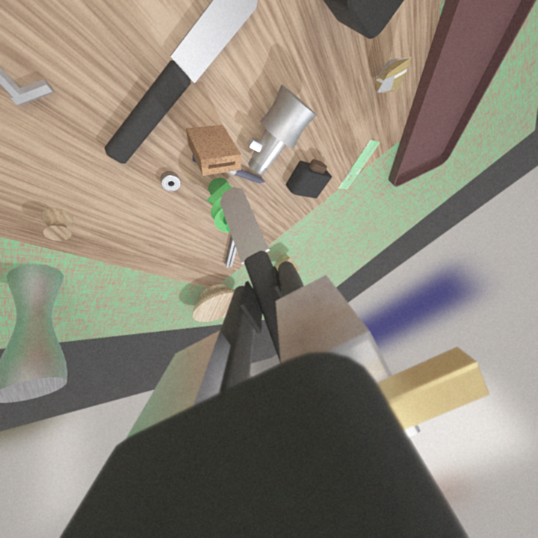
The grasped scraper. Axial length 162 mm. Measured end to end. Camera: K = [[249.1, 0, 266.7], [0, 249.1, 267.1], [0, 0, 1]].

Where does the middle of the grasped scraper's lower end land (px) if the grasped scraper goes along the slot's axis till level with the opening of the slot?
(222,176)
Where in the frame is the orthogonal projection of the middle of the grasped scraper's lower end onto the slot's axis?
(229,178)
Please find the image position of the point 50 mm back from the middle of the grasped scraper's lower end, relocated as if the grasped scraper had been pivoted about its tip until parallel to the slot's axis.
(250,232)
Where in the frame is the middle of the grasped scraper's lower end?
(229,190)
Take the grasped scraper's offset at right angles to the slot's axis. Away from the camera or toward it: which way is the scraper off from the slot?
away
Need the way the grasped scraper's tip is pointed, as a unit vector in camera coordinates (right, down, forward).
[-0.33, -0.80, 0.50]
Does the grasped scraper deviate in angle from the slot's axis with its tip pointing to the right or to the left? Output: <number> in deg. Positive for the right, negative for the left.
4
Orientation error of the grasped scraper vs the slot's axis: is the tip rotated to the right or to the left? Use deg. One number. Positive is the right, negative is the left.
4
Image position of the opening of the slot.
(221,165)
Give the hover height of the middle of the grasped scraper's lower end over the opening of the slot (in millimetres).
18.8 mm
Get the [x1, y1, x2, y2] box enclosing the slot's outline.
[208, 161, 235, 169]
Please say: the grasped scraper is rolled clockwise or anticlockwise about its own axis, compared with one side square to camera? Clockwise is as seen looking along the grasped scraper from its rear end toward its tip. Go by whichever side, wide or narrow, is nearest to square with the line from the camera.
Anticlockwise
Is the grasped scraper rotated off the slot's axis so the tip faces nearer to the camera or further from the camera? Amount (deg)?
Further, 1 degree
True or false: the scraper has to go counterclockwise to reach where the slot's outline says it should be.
False.
